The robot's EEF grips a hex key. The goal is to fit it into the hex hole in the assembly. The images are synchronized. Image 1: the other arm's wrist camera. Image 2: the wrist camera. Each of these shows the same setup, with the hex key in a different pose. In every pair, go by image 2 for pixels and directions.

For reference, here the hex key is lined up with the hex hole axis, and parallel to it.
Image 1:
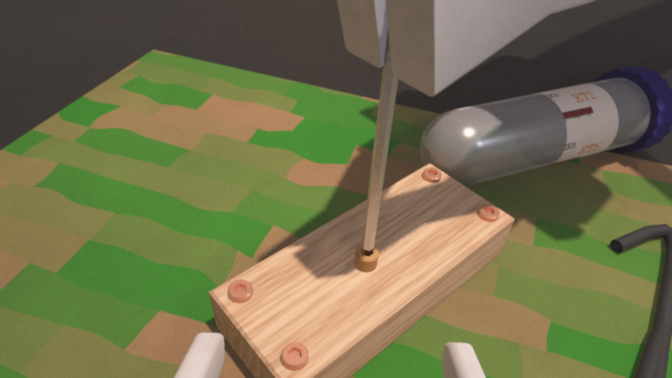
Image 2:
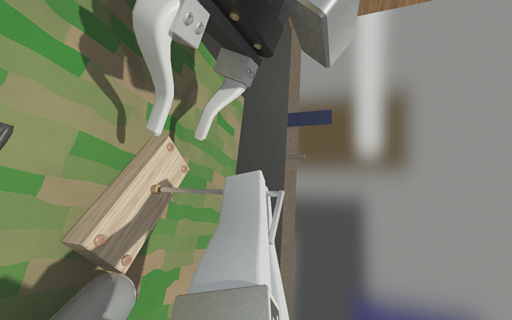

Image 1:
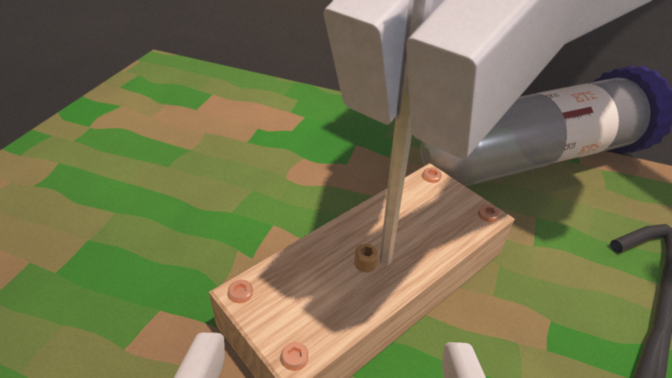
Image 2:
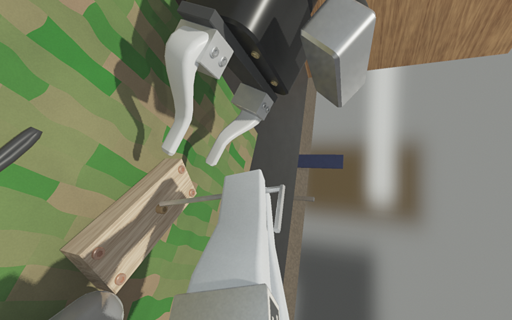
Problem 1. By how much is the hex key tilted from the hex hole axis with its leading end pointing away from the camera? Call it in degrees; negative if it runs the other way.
-2

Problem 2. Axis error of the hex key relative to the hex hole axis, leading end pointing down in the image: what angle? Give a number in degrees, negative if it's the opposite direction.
11

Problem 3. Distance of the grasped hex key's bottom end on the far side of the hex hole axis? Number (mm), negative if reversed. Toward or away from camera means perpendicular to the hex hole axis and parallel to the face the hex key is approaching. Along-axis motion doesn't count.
-4.7

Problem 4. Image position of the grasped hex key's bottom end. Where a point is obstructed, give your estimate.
[160, 204]

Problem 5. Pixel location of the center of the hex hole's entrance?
[164, 209]

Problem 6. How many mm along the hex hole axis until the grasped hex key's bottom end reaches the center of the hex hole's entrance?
0.4 mm

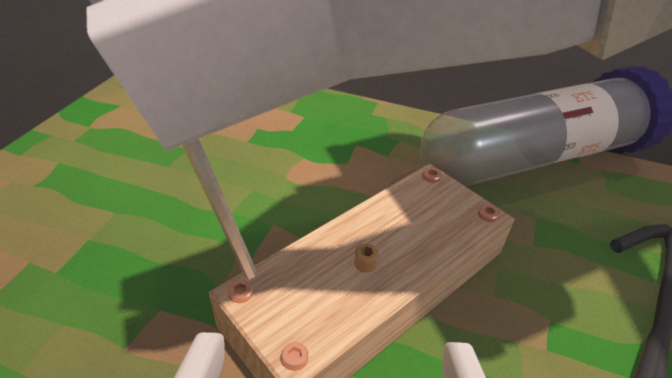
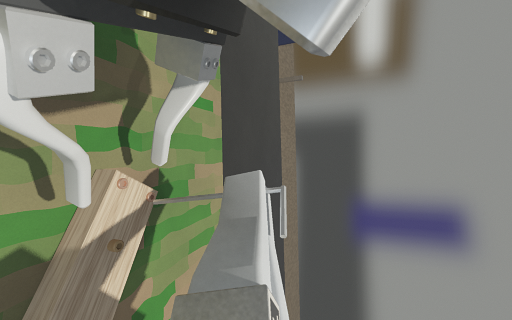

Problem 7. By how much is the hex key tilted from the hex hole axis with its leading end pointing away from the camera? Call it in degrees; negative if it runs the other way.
-6

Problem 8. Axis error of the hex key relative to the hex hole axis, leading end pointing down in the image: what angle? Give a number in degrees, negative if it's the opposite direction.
9

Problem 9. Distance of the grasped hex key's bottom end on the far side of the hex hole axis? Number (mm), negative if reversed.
15.5

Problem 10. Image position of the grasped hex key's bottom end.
[154, 202]

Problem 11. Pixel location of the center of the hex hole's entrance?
[119, 246]

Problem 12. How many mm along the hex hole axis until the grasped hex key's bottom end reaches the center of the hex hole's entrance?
0.4 mm
